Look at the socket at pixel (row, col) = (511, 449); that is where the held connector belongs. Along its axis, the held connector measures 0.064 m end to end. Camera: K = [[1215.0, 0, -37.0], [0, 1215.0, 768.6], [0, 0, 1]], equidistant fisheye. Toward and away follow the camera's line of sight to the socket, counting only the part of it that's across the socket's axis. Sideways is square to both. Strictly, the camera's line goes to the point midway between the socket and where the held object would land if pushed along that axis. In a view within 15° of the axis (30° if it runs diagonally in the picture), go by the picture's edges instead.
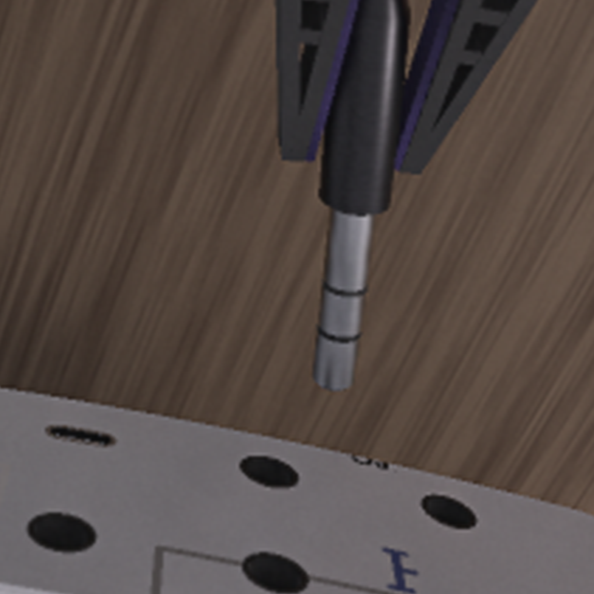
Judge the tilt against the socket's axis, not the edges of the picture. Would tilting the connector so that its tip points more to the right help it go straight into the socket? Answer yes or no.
no

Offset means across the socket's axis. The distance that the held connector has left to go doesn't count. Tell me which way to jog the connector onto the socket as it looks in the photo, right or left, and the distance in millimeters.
Right, 22 millimeters

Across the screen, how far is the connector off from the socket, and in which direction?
22 mm to the left

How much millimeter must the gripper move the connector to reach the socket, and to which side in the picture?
22 mm to the right

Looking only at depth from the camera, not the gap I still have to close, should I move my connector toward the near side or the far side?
Toward the near side.

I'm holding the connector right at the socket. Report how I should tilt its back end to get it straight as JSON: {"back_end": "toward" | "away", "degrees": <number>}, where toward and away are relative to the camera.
{"back_end": "away", "degrees": 11}

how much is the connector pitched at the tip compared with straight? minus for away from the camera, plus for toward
-11°
